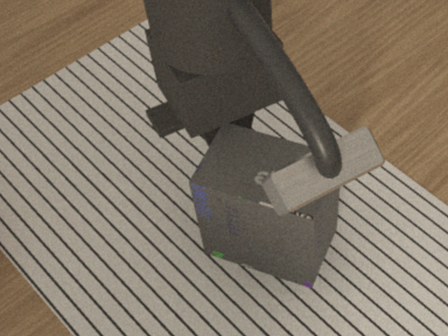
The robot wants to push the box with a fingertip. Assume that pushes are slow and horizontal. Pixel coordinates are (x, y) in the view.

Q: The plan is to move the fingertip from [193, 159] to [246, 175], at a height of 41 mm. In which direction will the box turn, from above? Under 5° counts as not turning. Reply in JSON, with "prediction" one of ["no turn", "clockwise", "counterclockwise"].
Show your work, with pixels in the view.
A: In the view, it goes mostly right.
The center of mass is at [269, 207].
The push's line passes above the center of mass.
Pushing right, above the center of mass, turns it clockwise.
Answer: {"prediction": "clockwise"}
